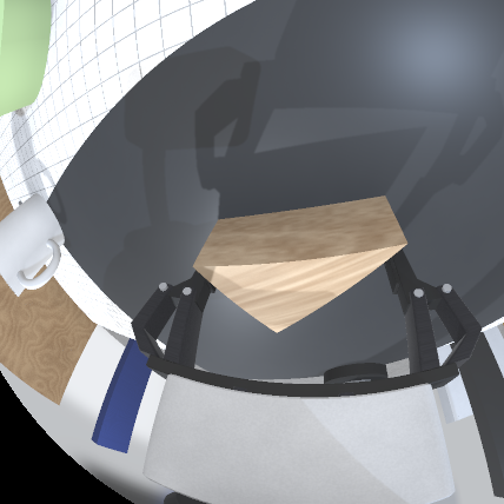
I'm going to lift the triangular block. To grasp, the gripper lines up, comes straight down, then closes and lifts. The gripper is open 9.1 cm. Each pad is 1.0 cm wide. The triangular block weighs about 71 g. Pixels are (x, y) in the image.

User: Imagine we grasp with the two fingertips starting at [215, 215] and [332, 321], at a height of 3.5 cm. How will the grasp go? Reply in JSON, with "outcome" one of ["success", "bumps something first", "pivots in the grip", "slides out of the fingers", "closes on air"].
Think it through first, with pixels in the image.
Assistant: Way in: clear.
The fingers overlap it by 0.4 cm from their tips.
Width at the pads: 4.6 cm
Once gripped, the pads press on it about 20° from head-on.
Weight: about 71 g
Center of mass: [287, 263], 0.1 cm horizontally from the middle of where it's gripped
The pads can hold that.
Answer: {"outcome": "success"}
